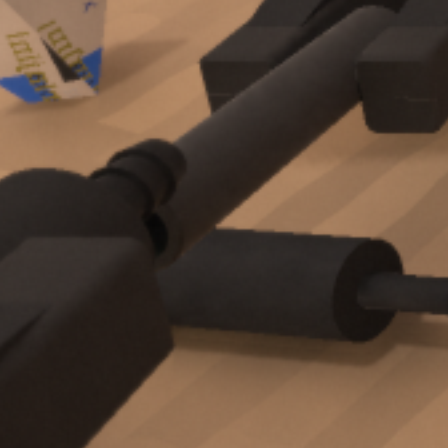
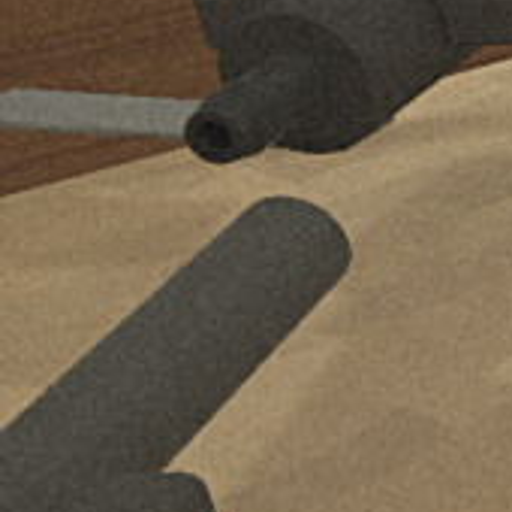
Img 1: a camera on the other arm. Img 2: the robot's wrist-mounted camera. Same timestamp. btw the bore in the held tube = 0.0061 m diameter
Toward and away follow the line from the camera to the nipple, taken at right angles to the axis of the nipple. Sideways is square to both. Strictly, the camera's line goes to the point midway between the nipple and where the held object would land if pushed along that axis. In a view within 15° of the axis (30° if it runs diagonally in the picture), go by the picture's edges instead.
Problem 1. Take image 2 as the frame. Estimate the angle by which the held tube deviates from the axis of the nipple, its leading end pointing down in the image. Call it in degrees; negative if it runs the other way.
-4

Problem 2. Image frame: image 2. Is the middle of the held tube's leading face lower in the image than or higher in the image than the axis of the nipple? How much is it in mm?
9.8 mm lower

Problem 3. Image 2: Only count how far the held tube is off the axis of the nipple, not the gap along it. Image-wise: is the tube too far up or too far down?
Too far down
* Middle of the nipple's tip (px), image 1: [160, 161]
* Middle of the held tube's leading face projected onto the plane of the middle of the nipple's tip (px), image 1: [121, 243]
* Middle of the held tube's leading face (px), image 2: [296, 241]
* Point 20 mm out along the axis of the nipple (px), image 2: [36, 254]
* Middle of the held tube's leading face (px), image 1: [133, 232]
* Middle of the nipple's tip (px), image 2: [213, 138]
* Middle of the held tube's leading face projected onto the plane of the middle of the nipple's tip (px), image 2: [308, 231]
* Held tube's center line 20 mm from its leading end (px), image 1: [253, 137]
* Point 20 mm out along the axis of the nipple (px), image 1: [278, 58]
